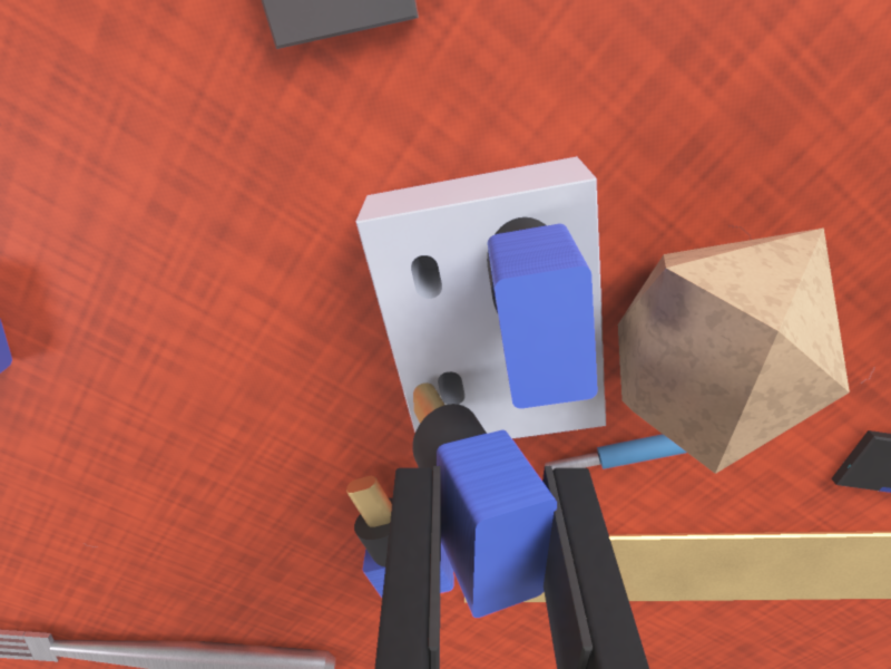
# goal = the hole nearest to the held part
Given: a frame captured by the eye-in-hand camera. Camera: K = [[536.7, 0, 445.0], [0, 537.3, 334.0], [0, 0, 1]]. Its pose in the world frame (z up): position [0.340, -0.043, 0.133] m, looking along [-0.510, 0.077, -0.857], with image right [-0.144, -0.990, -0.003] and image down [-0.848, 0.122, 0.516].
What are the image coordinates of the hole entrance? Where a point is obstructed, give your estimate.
(451, 388)
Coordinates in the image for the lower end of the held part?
(423, 399)
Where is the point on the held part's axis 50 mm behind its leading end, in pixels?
(508, 552)
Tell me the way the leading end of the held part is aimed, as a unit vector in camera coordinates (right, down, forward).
[-0.34, -0.47, 0.82]
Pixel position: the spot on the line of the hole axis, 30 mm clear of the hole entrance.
(452, 473)
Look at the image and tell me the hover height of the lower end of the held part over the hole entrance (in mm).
2 mm
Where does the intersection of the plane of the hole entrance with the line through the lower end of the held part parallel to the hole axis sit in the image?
(424, 394)
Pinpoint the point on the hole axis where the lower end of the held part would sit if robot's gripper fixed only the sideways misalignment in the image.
(451, 393)
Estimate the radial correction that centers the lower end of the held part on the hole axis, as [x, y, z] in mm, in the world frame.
[0.9, -7.4, 0.0]
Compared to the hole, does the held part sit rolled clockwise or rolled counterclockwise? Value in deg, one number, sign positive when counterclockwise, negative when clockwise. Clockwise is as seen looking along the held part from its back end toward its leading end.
-10.5
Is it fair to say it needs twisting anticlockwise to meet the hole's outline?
Yes
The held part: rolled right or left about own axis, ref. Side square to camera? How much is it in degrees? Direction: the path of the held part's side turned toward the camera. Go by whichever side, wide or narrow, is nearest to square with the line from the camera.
Right, 21.6°
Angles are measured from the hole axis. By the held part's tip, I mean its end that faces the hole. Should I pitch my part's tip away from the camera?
No.
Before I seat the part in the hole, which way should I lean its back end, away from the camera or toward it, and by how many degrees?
Away from the camera, by 1.9 degrees.
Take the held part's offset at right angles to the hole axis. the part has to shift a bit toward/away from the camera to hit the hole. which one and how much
toward, 2 mm
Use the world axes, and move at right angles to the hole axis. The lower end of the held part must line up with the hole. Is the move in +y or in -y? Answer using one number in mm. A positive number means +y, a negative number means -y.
-7
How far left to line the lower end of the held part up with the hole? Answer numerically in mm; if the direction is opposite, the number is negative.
-7
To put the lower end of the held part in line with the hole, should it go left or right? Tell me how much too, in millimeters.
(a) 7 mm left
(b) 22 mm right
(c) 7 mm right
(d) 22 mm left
c
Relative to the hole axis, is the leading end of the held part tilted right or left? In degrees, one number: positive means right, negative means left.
-20.2
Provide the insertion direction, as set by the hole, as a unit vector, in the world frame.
[0.00, 0.00, -1.00]
